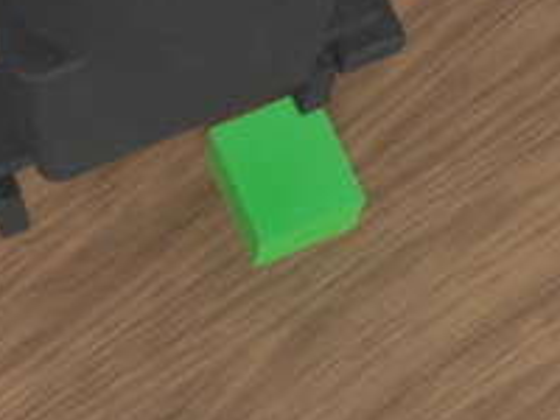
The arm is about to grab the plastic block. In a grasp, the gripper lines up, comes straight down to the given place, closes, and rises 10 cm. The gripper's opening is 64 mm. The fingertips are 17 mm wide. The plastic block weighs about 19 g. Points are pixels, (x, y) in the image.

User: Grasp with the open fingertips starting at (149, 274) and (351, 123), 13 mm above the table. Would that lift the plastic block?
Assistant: Yes
